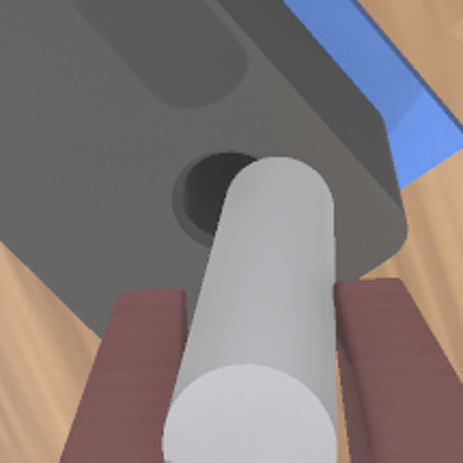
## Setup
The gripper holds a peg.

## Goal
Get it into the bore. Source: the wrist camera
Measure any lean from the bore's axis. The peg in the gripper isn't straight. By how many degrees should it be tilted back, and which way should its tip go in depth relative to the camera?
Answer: 14°, tip toward the camera
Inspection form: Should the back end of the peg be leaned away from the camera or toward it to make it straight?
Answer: The back end should be leaned 14° away from the camera.
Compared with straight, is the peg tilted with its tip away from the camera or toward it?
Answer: It's tilted with its tip away from the camera.
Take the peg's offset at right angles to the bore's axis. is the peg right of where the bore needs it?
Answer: yes
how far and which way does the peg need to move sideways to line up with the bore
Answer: 6.4 mm left
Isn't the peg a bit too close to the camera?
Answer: Yes
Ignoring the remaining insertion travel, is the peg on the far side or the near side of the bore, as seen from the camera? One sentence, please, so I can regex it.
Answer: It is on the near side.
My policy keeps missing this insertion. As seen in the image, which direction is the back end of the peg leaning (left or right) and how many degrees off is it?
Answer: Left, 4 degrees
